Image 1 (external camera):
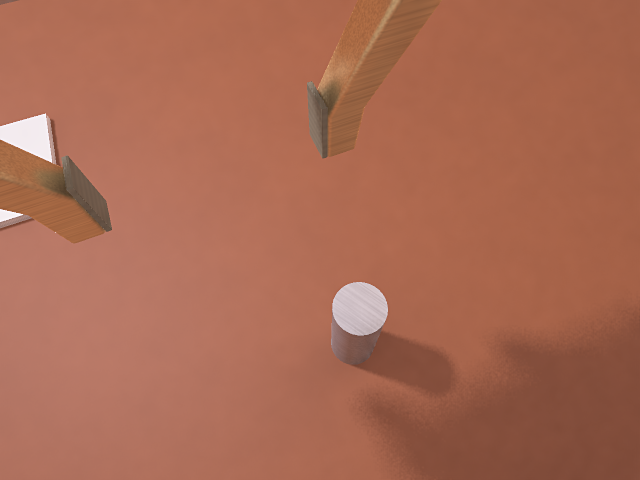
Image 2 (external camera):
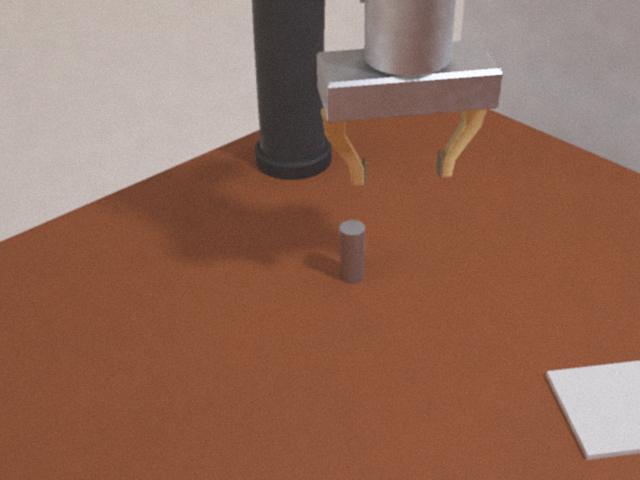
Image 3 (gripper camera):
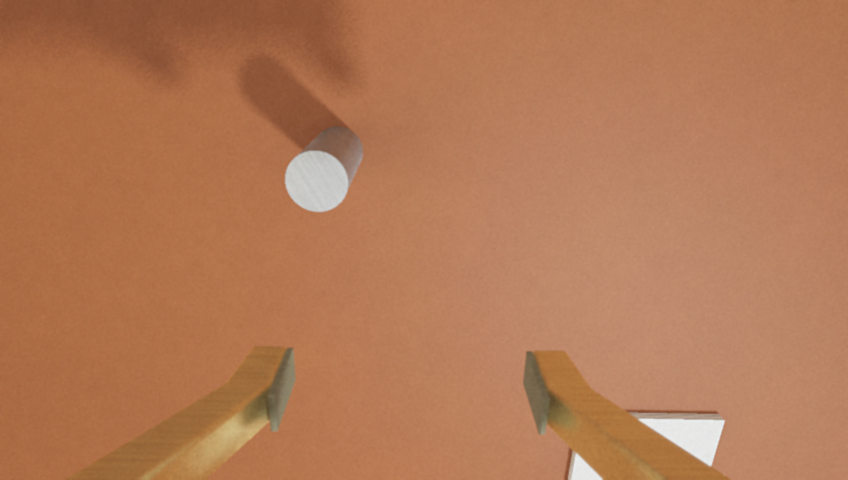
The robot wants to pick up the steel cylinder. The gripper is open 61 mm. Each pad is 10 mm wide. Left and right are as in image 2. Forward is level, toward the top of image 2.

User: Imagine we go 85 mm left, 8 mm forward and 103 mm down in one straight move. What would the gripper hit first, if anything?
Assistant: The steel cylinder
